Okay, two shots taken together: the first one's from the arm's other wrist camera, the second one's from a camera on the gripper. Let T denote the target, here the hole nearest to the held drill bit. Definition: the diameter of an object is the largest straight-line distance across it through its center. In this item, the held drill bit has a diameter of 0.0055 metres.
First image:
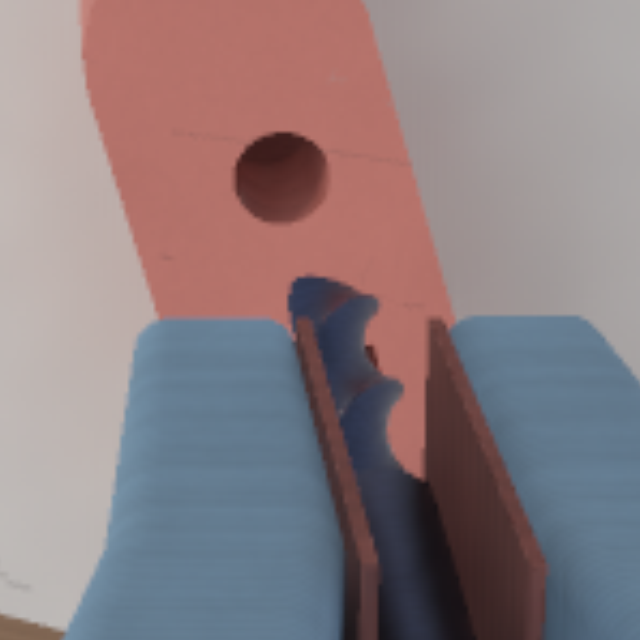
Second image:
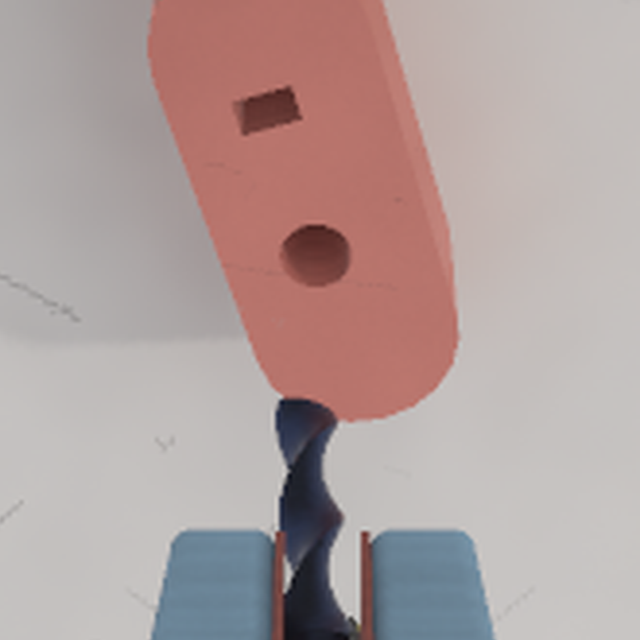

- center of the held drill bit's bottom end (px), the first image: (331, 299)
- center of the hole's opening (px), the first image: (282, 178)
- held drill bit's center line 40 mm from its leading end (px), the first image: (399, 590)
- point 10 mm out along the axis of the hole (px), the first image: (295, 223)
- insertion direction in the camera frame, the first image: [0.00, -0.25, 0.97]
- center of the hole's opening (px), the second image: (315, 256)
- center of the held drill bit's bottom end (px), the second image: (306, 411)
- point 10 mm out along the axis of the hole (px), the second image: (315, 312)
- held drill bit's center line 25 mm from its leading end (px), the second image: (315, 595)
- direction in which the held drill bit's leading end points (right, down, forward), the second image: [-0.03, -0.67, 0.74]
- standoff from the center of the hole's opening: 0.0256 m
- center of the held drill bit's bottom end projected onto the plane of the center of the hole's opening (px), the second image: (308, 259)
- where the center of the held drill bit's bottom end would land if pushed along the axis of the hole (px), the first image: (292, 173)
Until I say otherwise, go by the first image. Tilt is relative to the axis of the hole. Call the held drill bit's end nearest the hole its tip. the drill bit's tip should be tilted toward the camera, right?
yes
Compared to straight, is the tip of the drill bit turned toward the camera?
No
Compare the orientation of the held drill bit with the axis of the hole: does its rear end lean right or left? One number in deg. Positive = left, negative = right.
1.5
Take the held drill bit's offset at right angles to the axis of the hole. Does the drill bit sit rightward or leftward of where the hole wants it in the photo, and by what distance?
Rightward, 0.8 mm
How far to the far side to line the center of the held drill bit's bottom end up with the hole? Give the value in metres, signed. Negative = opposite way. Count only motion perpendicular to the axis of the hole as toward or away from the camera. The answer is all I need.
0.0001
